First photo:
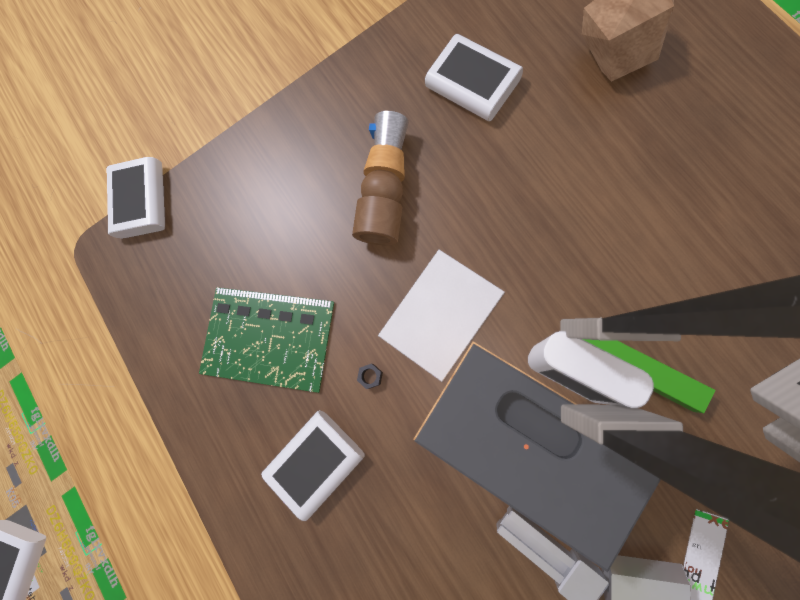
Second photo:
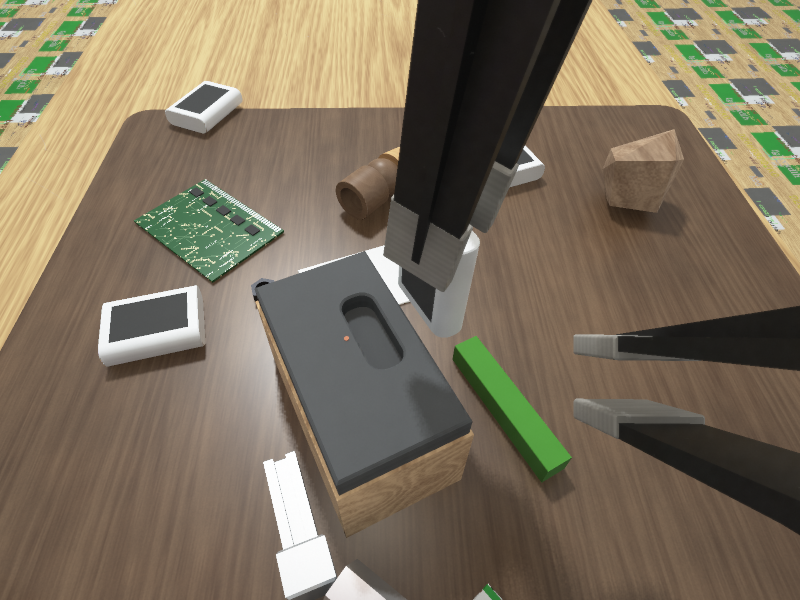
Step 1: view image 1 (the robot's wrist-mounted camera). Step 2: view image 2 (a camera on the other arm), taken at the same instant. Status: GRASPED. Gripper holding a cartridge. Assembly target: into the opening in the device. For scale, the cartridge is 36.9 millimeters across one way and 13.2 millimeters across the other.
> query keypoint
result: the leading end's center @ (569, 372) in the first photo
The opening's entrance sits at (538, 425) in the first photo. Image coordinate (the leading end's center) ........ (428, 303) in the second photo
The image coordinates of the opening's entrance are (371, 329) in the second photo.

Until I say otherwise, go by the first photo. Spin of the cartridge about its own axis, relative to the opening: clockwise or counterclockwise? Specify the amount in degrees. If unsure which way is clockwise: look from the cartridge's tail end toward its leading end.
Counterclockwise, 3°

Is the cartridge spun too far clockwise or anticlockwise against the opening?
anticlockwise
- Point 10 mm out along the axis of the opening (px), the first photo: (541, 427)

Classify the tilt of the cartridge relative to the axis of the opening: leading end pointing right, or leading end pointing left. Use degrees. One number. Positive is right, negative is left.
-1

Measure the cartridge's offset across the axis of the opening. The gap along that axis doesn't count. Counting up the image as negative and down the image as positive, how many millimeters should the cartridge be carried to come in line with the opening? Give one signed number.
+22.6 mm

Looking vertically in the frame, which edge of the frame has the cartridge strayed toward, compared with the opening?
The top edge
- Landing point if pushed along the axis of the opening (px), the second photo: (428, 305)

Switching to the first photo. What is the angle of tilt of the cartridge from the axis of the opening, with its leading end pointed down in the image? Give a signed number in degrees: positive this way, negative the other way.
0

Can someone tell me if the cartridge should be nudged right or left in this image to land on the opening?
It should be nudged left.
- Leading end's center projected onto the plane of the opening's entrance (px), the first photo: (568, 372)

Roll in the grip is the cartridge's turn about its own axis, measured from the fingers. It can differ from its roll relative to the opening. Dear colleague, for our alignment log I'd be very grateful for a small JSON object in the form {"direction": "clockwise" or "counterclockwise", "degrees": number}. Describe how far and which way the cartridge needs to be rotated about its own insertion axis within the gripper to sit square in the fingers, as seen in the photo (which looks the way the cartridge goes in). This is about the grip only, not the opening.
{"direction": "counterclockwise", "degrees": 28}

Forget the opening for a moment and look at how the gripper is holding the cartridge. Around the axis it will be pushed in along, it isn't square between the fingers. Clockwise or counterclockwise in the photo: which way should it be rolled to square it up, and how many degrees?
counterclockwise, 28 degrees
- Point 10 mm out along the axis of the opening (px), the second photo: (370, 313)
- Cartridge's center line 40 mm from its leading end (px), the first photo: (592, 369)
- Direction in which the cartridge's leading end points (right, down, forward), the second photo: [-0.03, 0.63, 0.78]
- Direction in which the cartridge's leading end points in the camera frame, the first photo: [0.14, 0.17, 0.97]
